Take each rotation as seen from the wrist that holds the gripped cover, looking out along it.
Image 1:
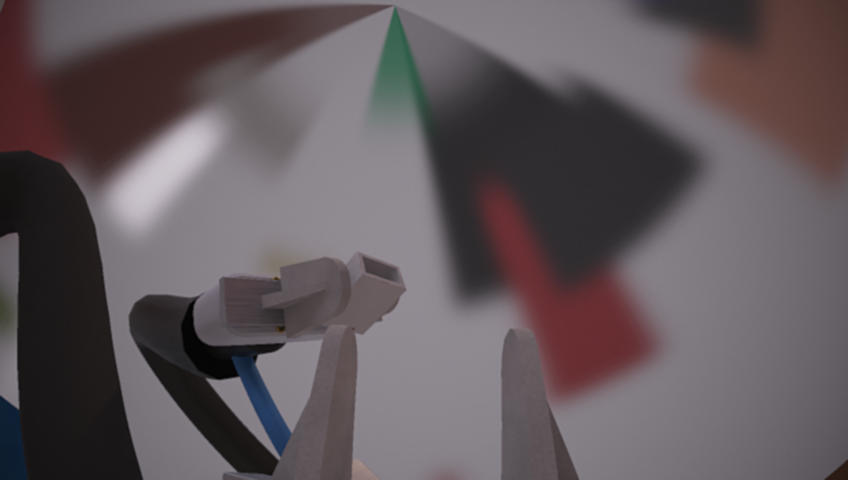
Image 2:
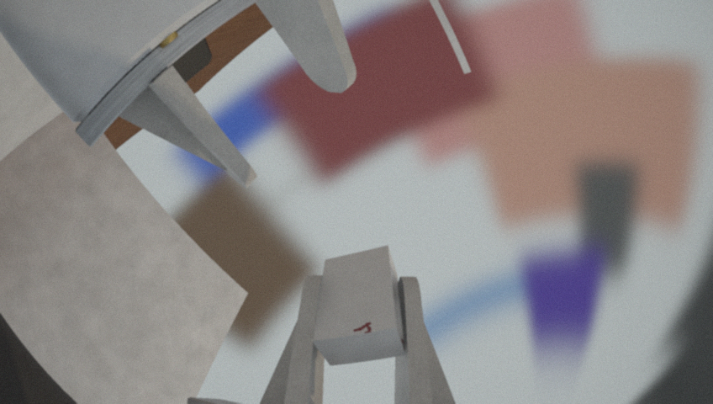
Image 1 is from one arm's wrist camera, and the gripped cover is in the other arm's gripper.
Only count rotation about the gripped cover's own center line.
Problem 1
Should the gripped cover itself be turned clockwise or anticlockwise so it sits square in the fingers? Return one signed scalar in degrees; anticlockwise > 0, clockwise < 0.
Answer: -18
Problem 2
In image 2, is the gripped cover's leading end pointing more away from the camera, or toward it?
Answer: Away
